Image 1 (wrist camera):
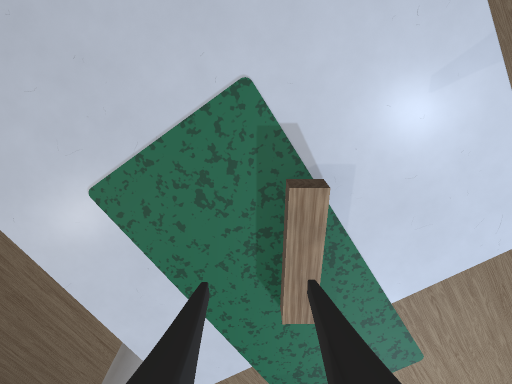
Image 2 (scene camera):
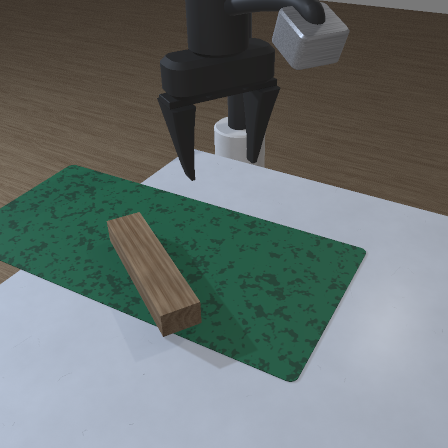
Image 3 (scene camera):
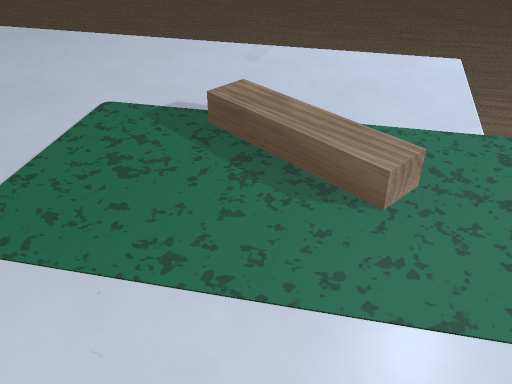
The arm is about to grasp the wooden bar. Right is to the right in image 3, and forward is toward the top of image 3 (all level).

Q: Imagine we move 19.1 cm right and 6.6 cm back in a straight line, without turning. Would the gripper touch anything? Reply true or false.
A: false
